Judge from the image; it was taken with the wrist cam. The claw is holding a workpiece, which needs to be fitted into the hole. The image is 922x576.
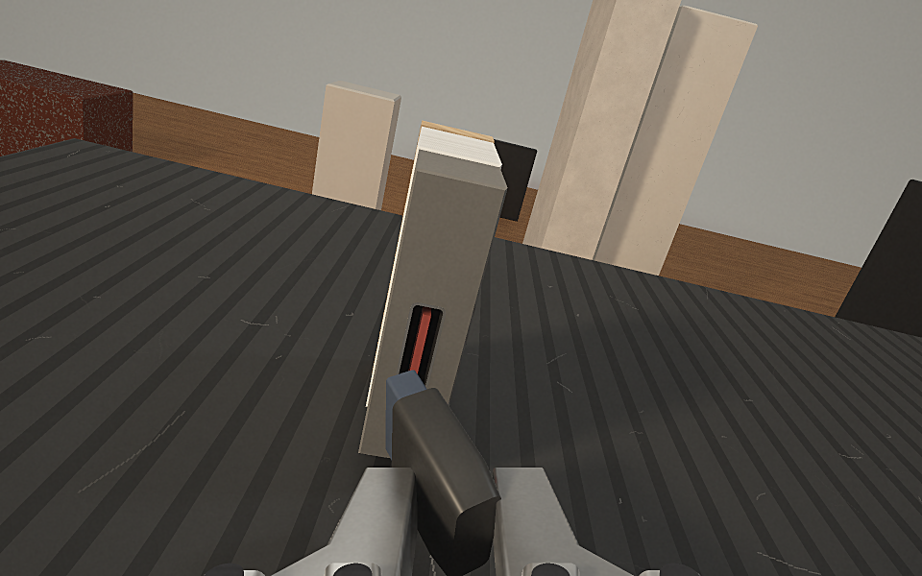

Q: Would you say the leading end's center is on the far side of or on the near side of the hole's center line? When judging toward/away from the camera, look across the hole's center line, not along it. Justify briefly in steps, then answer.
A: Leading end at x=399, y=410, hole at x=418, y=350
Gap along the axis ≈ 15.1 mm
Pushed straight in, it lands at x=404, y=369
Its miss has a component of 19.7 px to the far side
Scale that way ≈ 3.97 px/mm
Offset = 19.7 / 3.97 = 5.0 mm
=> far side
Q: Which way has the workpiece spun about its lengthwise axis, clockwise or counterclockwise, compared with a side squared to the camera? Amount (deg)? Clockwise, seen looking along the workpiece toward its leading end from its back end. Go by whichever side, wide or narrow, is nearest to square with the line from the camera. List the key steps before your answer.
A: Across its leading end, its midline runs from x=385, y=415 to x=413, y=406
Square to the camera, that would run from x=386, y=418 to x=412, y=402
So it's rolled about 20° clockwise
=> clockwise, 20°
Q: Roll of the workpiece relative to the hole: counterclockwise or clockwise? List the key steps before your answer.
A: Across its leading end, its midline runs from x=385, y=415 to x=413, y=406
Matched to the hole, that would run from x=385, y=413 to x=412, y=408
So it's rolled about 12° counterclockwise
=> counterclockwise
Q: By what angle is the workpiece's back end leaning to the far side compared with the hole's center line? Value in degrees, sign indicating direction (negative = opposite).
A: 12
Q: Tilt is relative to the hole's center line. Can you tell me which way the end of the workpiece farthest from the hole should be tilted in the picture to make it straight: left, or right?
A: Left
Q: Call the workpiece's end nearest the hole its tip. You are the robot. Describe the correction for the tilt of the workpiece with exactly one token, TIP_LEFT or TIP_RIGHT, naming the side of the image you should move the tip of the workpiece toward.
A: TIP_RIGHT
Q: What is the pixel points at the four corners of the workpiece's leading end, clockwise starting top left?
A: x=385, y=377, x=414, y=368, x=411, y=440, x=385, y=449
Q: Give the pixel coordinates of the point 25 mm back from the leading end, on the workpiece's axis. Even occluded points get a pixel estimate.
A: x=460, y=516
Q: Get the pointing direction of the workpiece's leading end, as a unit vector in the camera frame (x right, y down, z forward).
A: [-0.48, -0.56, 0.68]
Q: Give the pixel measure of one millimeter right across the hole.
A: 4.7
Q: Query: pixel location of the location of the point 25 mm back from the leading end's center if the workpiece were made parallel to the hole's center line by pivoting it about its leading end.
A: x=388, y=507
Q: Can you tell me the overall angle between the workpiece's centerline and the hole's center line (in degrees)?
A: 31°
